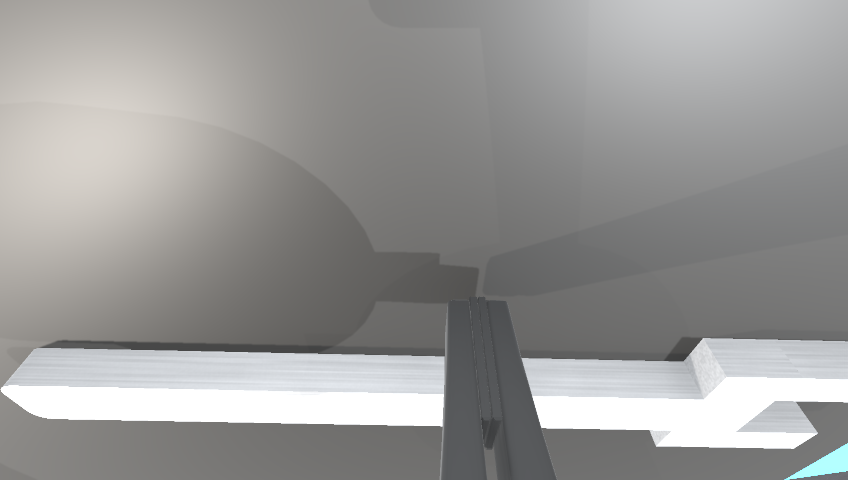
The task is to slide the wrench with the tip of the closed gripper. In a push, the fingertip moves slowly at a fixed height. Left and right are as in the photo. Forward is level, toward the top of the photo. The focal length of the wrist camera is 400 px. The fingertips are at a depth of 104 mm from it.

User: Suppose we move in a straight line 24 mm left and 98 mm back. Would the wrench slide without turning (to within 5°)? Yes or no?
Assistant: No

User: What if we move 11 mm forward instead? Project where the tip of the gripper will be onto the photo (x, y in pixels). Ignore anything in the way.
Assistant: [478, 286]

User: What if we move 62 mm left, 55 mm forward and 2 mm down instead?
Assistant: [142, 107]
